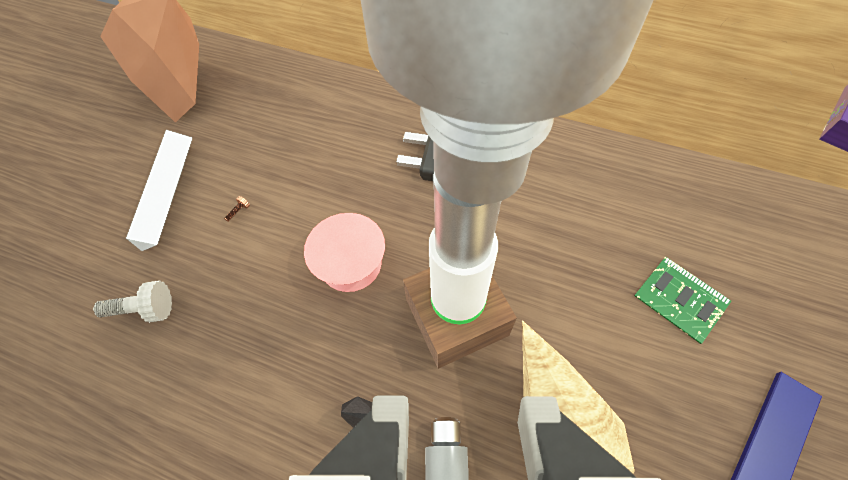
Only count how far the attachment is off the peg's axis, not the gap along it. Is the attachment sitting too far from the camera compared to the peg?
No
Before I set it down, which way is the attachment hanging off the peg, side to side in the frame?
Right
